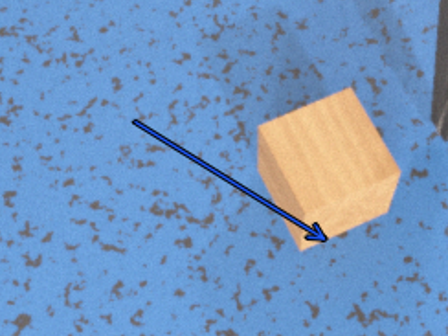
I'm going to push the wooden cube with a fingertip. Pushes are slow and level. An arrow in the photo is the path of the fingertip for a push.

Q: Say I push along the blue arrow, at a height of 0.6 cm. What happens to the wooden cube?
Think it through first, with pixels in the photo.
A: The push goes from (134, 121) to (323, 238).
In the photo, it goes mostly right.
The center of mass is at (324, 170). Projected to the push's height, it's at (323, 182).
The push's line passes below the center of mass.
Pushing right, below the center of mass, turns it counterclockwise.
Answer: It slides, and turns counterclockwise by about 20° (seen from above).
